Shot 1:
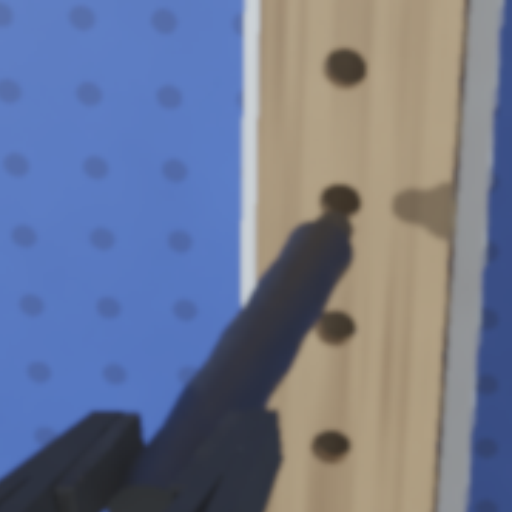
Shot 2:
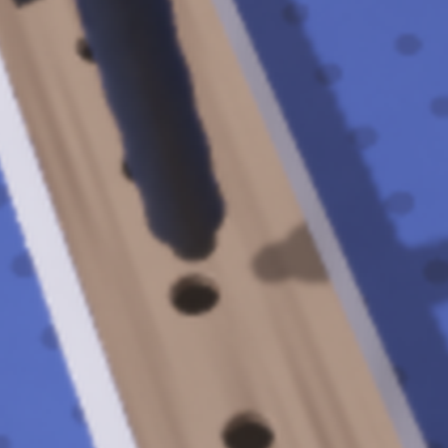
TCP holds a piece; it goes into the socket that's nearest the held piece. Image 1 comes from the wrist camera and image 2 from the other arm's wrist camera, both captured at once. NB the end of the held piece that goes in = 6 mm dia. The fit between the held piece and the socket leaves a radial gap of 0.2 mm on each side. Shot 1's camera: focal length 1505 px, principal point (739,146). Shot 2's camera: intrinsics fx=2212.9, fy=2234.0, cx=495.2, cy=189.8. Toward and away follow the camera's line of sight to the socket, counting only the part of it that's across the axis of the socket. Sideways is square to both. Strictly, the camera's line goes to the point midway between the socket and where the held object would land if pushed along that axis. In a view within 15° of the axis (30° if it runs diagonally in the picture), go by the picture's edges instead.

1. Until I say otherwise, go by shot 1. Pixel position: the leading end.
(334,228)

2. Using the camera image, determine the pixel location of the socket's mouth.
(340,202)

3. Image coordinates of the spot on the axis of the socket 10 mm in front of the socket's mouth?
(327,227)

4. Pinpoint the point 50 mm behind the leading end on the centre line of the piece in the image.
(216,413)

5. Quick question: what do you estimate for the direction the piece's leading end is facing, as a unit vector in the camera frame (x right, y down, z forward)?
[0.03, -0.39, 0.92]

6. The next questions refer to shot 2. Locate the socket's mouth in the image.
(195,293)

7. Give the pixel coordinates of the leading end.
(194,242)

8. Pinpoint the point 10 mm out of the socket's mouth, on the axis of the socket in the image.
(186,249)

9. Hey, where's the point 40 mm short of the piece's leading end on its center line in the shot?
(141,61)

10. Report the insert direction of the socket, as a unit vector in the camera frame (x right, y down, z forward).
[-0.01, 0.58, 0.81]

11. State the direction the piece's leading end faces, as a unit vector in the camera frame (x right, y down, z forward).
[0.03, 0.51, 0.86]

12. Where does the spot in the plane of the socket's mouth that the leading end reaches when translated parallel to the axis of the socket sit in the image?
(203,289)

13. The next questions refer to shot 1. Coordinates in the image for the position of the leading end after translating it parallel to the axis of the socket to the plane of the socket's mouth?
(348,202)

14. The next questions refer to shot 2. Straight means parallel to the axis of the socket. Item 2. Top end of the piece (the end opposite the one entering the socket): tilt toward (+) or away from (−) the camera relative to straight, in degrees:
5°

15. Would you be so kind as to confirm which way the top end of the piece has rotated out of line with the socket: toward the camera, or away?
Toward

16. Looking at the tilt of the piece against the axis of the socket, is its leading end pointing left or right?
Right

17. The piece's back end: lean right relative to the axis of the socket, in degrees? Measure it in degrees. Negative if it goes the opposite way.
-3

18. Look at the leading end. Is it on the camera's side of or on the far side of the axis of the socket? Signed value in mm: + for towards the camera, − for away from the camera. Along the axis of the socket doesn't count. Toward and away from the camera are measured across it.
0
